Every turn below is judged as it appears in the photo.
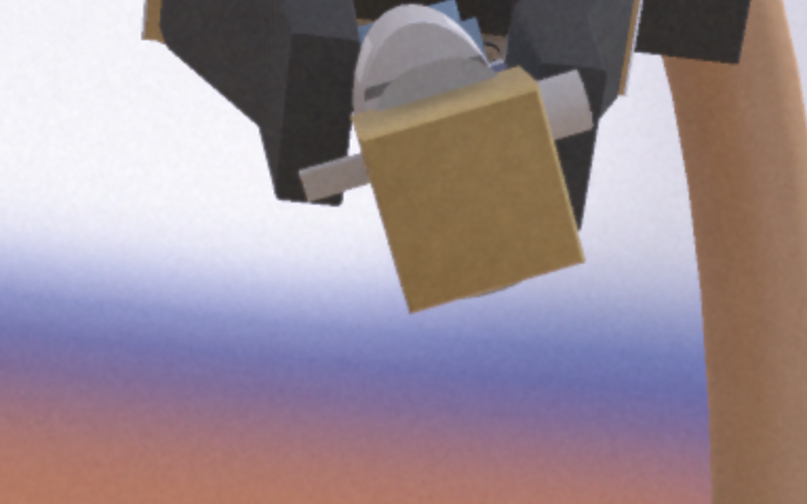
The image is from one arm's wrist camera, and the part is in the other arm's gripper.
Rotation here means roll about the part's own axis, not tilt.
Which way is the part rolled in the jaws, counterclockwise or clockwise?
Counterclockwise

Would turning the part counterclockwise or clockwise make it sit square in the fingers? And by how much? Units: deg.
23° clockwise
